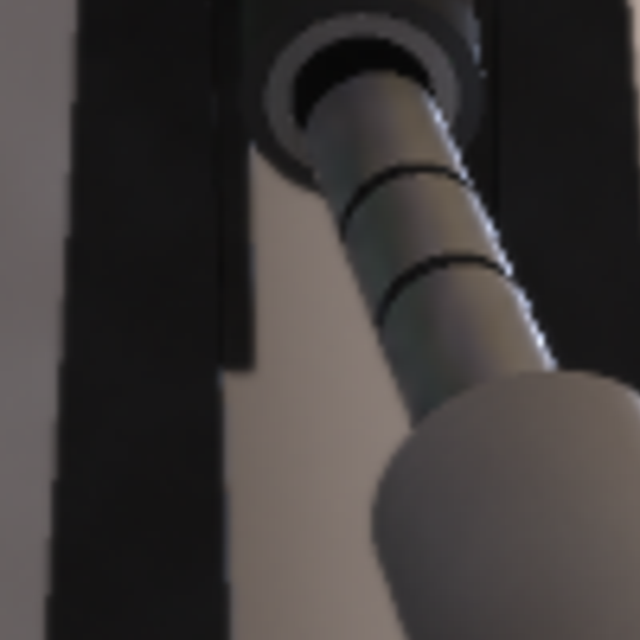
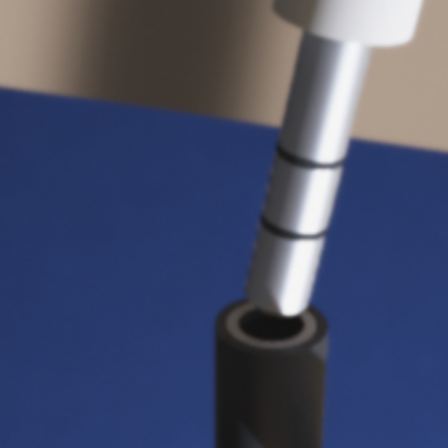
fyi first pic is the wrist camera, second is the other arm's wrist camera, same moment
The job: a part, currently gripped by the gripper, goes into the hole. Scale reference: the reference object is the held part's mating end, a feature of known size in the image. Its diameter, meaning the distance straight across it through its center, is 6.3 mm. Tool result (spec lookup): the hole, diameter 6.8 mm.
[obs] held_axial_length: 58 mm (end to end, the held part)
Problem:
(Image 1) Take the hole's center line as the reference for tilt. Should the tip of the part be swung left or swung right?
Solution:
It should be swung right.
